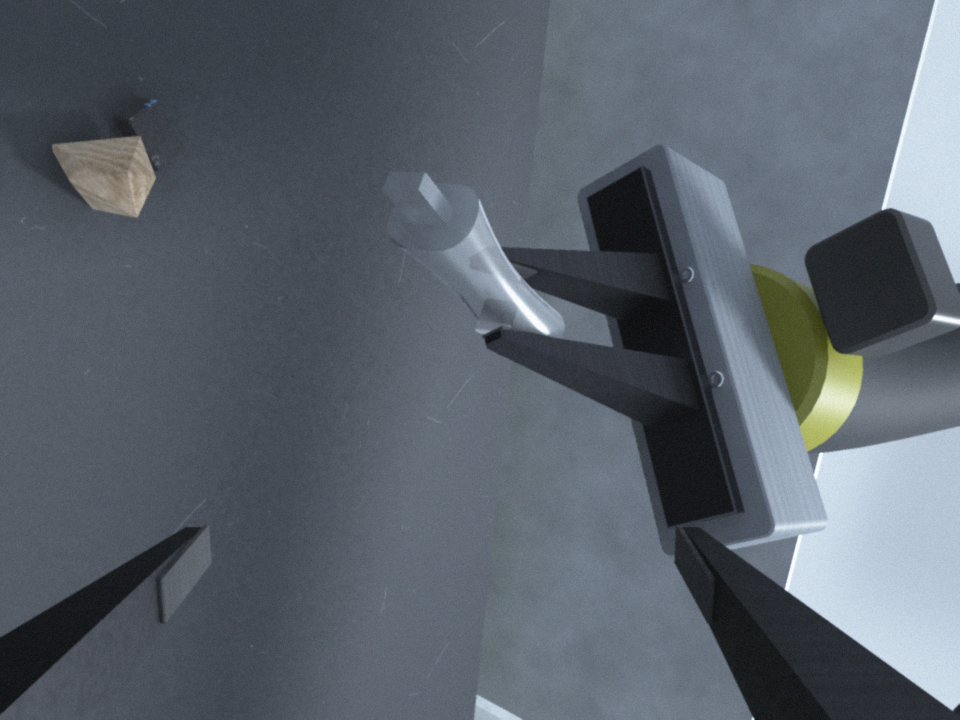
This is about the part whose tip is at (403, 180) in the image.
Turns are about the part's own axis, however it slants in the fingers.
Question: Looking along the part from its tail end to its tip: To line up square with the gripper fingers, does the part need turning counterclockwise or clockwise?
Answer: clockwise
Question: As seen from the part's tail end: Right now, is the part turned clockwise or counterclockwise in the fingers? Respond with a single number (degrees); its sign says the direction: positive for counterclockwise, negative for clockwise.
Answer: +26
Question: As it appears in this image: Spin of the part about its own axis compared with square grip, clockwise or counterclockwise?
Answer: clockwise
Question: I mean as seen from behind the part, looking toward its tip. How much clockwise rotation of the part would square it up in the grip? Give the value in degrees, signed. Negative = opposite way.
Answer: +26
